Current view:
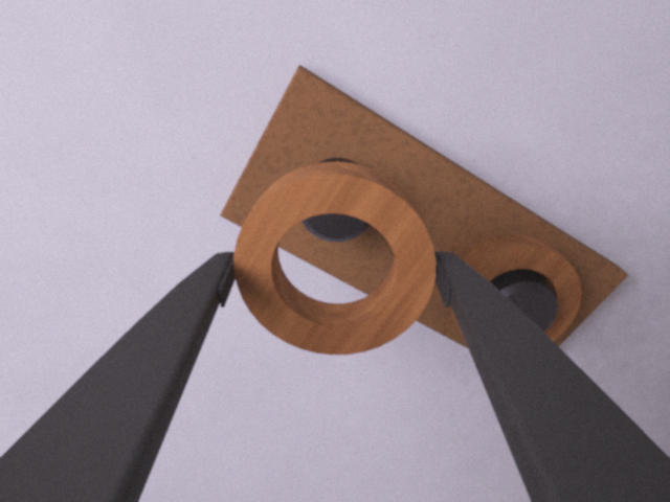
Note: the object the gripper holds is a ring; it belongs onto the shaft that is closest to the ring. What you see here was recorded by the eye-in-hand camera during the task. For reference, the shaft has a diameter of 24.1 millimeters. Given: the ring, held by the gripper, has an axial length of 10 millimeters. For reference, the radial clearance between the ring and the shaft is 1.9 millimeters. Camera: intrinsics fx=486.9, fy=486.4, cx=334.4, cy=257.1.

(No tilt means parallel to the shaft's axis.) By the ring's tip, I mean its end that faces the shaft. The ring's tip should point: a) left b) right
a
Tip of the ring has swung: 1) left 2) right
2
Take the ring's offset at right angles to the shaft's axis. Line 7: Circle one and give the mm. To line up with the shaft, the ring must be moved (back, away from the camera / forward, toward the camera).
Back, away from the camera, 1 mm
